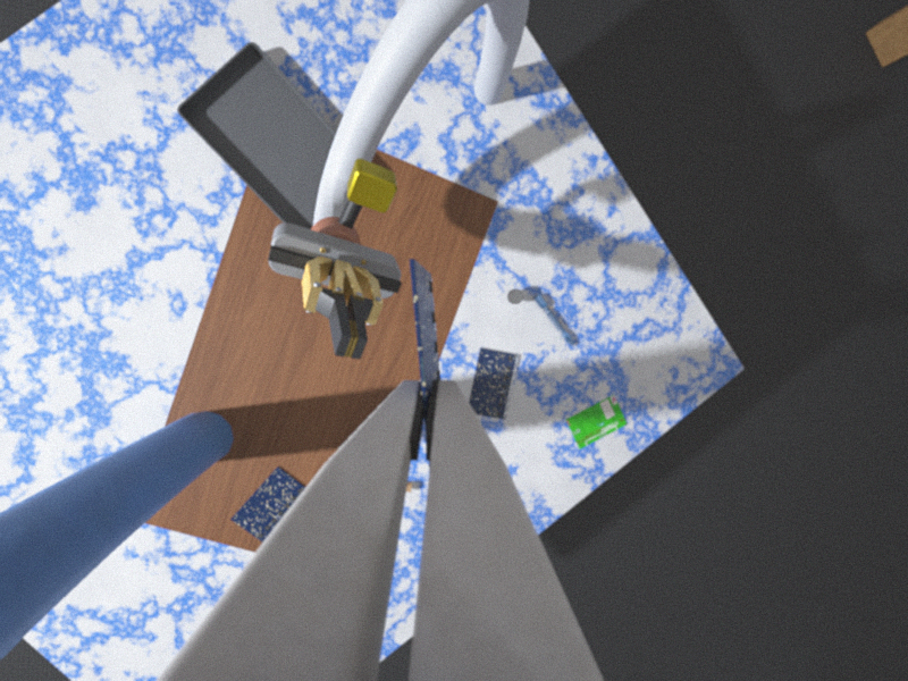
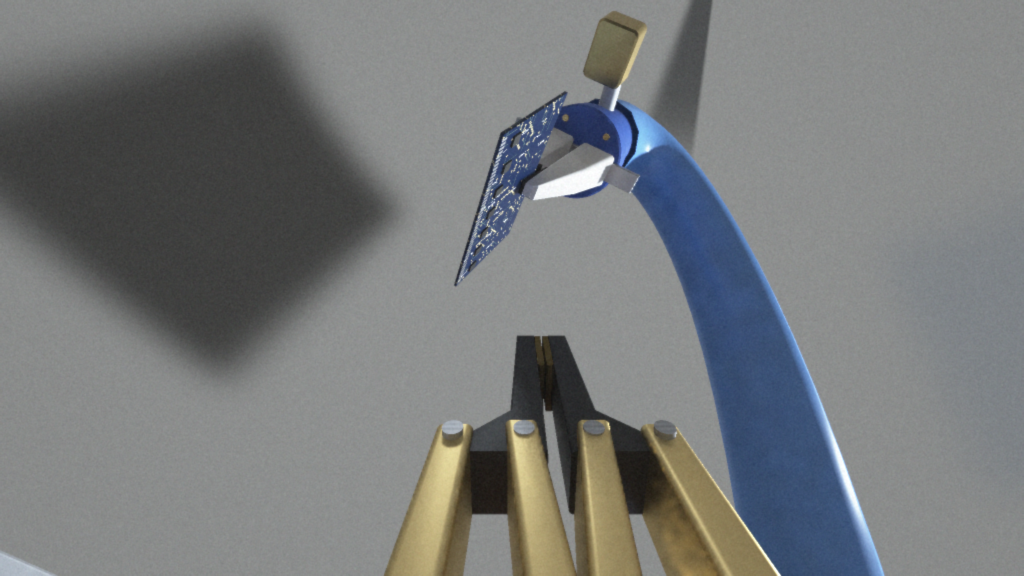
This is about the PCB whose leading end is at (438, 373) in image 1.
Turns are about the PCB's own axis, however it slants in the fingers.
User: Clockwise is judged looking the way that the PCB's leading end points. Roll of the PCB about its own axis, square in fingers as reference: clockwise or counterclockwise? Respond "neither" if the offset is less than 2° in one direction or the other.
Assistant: counterclockwise

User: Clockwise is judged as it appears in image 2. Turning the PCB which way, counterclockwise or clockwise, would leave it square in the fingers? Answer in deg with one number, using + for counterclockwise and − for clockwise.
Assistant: 5

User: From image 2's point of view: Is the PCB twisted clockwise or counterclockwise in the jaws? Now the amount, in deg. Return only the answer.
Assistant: 5° clockwise
